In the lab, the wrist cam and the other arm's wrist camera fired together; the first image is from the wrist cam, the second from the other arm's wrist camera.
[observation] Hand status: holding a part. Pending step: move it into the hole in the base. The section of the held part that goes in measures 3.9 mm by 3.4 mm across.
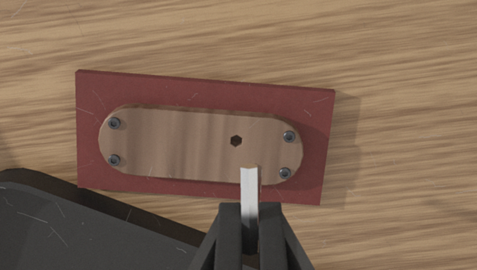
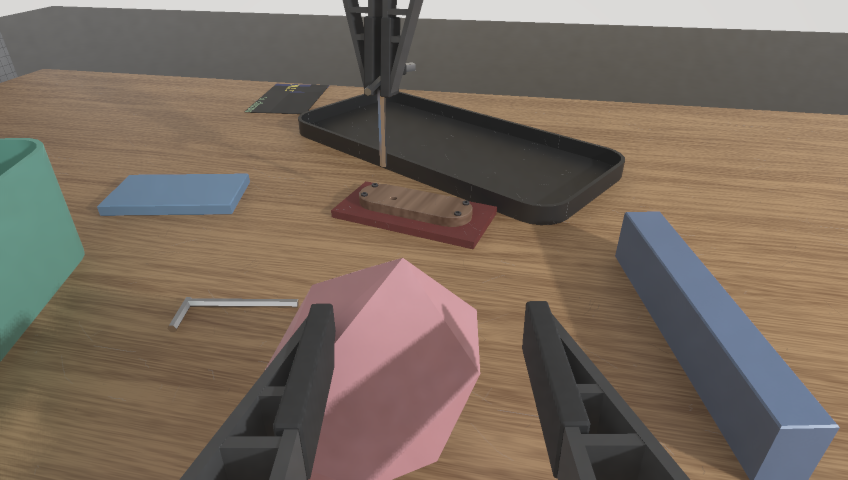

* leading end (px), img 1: [256, 169]
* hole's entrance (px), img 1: [236, 141]
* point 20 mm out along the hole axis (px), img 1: [235, 164]
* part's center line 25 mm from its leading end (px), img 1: [253, 200]
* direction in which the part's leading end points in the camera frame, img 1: [0.06, -0.26, 0.96]
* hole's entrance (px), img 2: [393, 198]
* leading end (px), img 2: [383, 165]
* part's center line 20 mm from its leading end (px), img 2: [382, 133]
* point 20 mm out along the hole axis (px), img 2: [392, 166]
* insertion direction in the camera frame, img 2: [0.00, 0.85, 0.52]
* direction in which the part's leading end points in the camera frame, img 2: [-0.01, 0.80, 0.60]
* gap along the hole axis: 18 mm
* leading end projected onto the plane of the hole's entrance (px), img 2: [384, 195]
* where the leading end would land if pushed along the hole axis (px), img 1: [255, 147]

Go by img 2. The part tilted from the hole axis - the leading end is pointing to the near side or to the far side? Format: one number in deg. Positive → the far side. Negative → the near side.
+6

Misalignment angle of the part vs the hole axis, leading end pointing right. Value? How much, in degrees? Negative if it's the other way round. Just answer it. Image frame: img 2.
0

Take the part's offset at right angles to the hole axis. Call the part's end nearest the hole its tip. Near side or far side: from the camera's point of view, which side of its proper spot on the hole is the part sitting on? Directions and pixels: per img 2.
Far side

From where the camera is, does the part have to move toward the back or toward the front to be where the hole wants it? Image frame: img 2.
front
